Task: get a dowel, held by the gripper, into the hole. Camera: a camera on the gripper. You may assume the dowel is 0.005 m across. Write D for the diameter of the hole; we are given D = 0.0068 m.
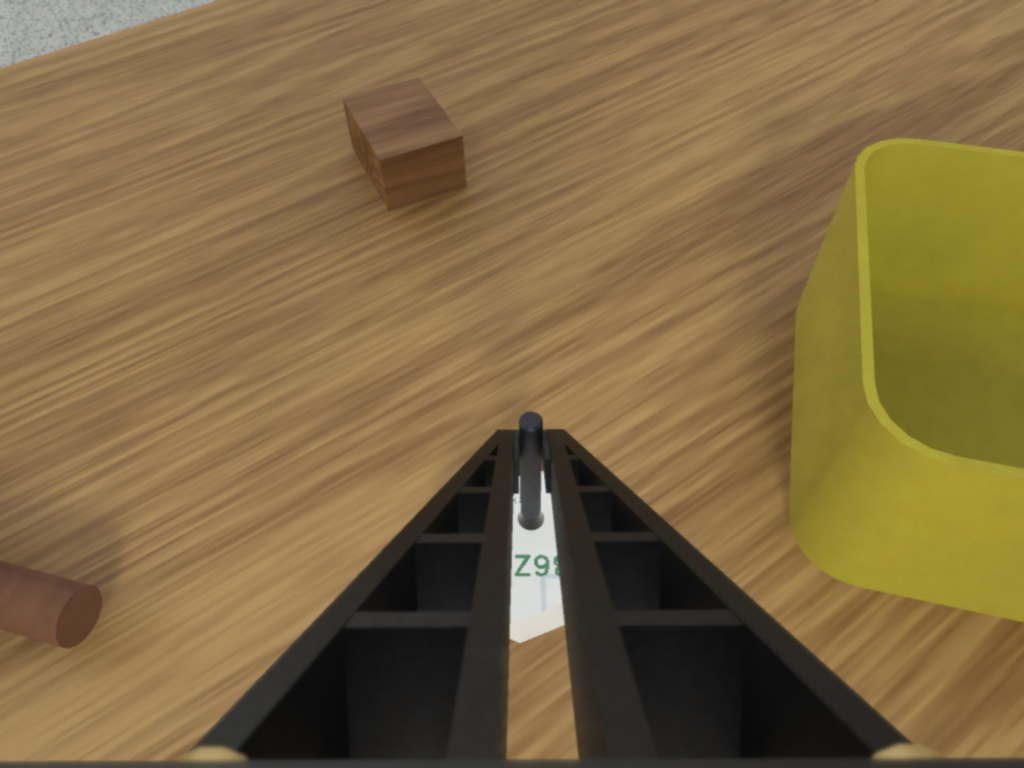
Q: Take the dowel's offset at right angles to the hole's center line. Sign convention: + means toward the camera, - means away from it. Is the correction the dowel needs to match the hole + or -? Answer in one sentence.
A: The correction is -.
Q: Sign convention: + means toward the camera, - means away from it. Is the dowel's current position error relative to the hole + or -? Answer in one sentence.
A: The error is +.
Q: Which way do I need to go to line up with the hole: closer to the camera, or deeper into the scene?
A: Deeper into the scene.
